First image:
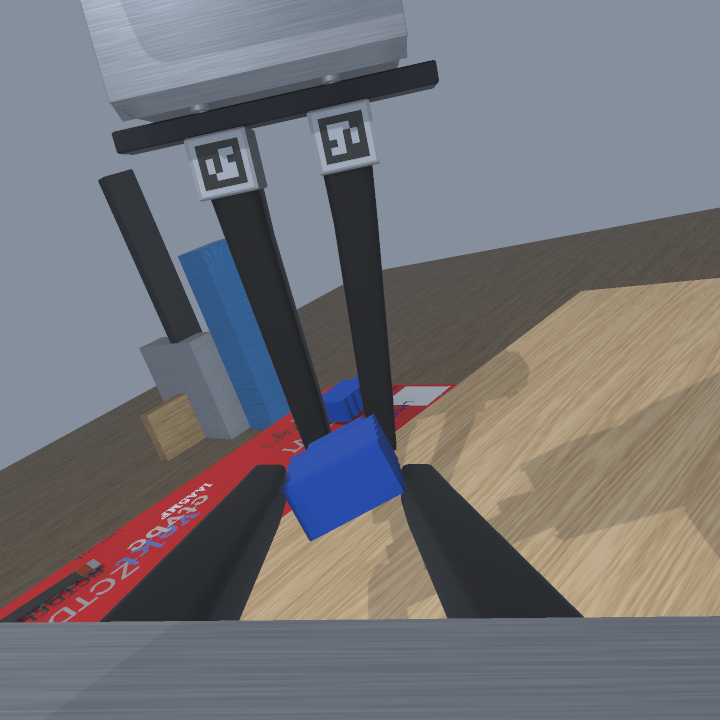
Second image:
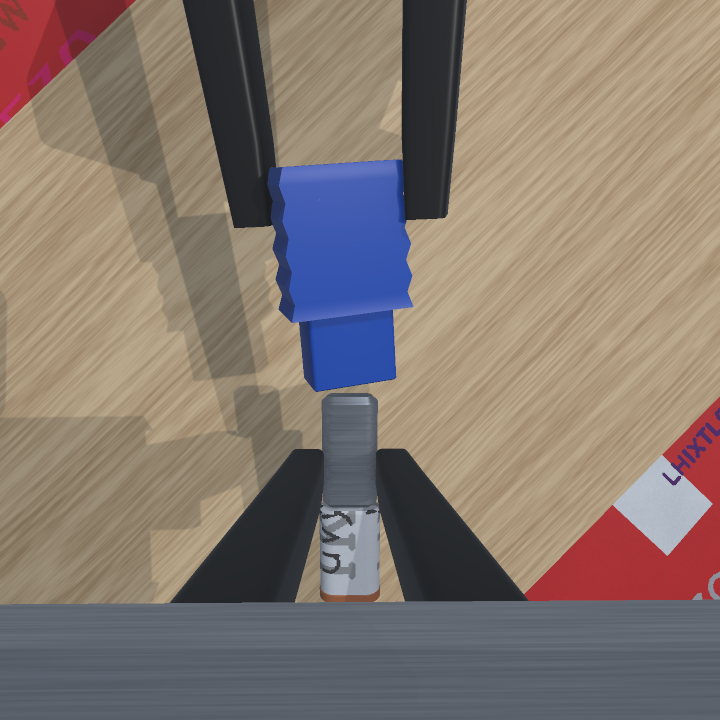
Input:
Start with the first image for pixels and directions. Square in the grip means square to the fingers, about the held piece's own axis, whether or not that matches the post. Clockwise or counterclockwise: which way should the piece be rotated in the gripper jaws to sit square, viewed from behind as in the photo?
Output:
Clockwise
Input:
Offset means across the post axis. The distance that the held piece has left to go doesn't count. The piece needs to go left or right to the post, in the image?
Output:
Right
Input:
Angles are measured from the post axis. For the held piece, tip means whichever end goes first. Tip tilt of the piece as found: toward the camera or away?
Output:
As found, the tip is tilted 2° away from the camera.
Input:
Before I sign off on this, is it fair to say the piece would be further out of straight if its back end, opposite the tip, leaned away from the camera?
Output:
No
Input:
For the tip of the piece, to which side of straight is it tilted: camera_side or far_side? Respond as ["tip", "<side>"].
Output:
["tip", "far_side"]
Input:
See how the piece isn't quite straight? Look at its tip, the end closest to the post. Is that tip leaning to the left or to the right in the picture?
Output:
Left
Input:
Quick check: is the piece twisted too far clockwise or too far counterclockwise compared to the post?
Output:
counterclockwise
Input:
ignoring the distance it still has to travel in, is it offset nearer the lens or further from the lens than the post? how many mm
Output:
nearer the lens, 10.0 mm
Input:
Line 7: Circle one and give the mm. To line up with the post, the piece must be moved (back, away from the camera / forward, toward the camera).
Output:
Back, away from the camera, 10.0 mm
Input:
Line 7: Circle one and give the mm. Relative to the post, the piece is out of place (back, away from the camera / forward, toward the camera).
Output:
Forward, toward the camera, 10.0 mm
